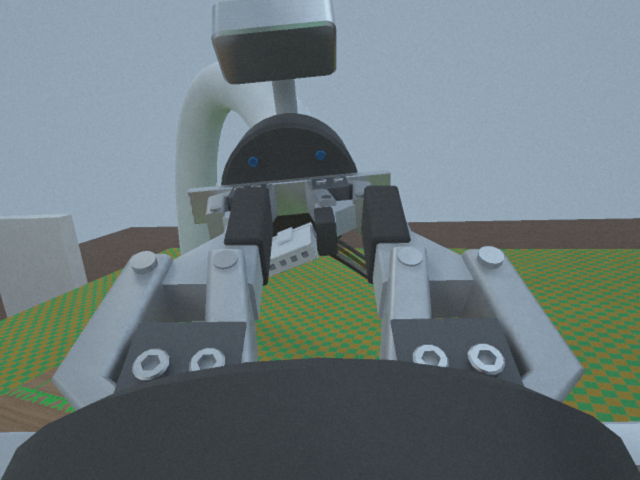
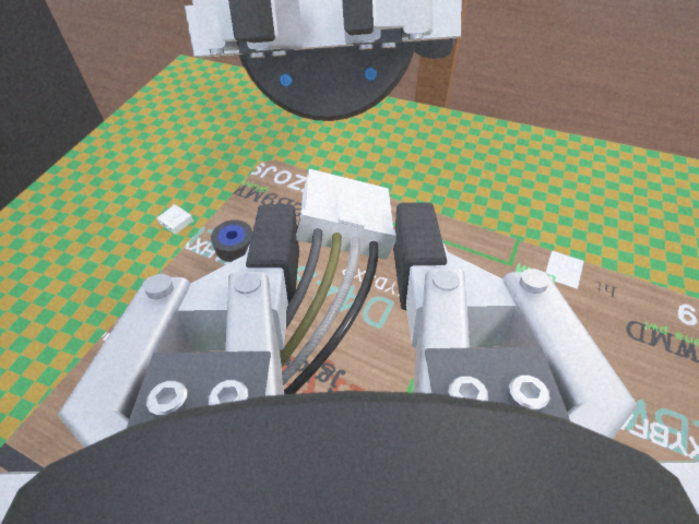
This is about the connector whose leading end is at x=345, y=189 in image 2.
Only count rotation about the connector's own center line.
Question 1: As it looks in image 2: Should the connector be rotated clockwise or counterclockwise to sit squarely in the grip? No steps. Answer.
counterclockwise
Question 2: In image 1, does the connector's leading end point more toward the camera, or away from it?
toward
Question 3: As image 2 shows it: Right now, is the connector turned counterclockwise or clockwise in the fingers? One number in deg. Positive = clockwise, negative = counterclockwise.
17.1
